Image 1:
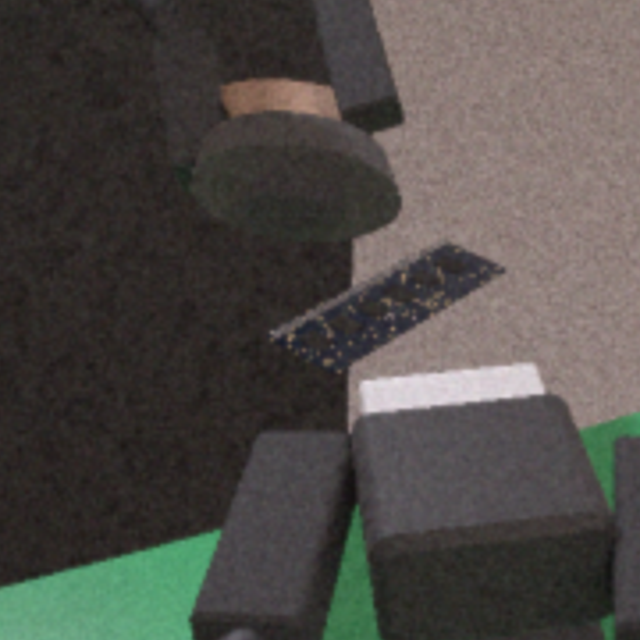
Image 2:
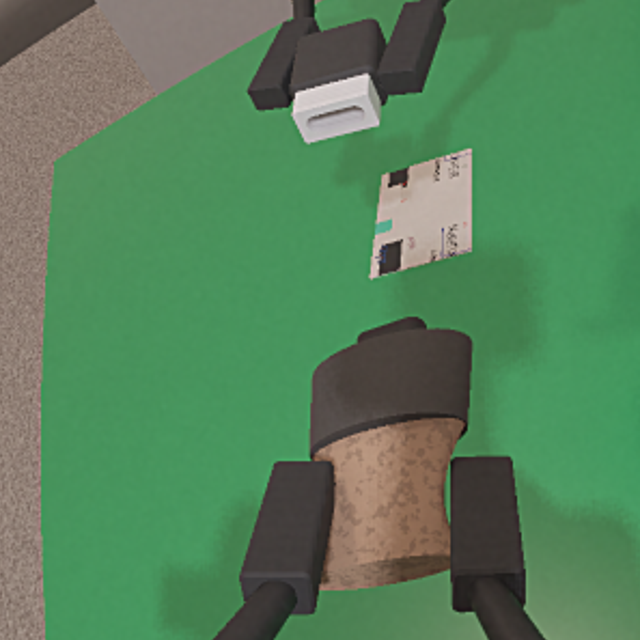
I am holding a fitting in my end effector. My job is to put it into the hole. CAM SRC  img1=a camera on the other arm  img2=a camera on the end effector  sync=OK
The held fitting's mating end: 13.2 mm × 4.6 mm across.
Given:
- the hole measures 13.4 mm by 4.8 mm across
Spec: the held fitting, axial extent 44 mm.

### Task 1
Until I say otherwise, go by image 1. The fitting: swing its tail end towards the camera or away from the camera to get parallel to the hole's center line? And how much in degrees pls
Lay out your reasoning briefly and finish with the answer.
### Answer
Tip at [296, 211]
30 mm back along its center line: [295, 136]
If it were straight, that would be at [290, 137]
The difference has a component of 0.2 px towards the camera
At about 6.11 px/mm, that's 0.2 / 6.11 = 0.0 mm
Its tail end leans asin(0.0 / 30) = 0° that way
Final answer: 0 degrees

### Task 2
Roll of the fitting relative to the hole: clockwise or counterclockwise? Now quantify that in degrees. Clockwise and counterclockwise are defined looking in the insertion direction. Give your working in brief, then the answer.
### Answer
Across its tip, its midline runs from [251, 206] to [341, 216]
Matched to the hole, that would run from [251, 215] to [341, 207]
So it's rolled about 12° counterclockwise
Final answer: counterclockwise, 12 degrees

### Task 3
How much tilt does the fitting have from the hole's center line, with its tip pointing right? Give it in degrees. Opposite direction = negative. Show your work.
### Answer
Tip at [296, 211]
30 mm back along its center line: [295, 136]
If it were straight, that would be at [290, 137]
The difference has a component of 5.8 px right
At about 6.45 px/mm, that's 5.8 / 6.45 = 0.9 mm
Its tail end leans asin(0.9 / 30) = 2° that way, so its tip points left
Final answer: -2

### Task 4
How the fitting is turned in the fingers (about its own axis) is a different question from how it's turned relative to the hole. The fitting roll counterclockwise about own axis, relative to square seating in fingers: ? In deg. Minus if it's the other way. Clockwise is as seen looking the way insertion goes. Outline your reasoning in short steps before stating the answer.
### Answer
Across its tip, its midline runs from [251, 206] to [341, 216]
Square in the fingers, that would run from [253, 224] to [339, 198]
So it's rolled about 26° counterclockwise
Final answer: +26
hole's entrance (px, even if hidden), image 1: [450, 411]
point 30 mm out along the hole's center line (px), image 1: [416, 284]
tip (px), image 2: [391, 331]
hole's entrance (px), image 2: [335, 119]
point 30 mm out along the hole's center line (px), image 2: [326, 215]
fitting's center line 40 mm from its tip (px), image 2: [380, 546]
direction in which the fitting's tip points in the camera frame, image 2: [0.01, -0.80, 0.60]
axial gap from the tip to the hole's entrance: 60.3 mm
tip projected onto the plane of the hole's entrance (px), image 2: [396, 111]
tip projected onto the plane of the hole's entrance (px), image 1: [320, 441]

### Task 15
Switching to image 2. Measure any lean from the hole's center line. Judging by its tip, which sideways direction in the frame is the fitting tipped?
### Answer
Right

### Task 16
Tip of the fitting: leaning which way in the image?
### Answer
Right

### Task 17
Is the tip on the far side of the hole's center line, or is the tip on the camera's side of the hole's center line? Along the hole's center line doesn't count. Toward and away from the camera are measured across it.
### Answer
camera's side
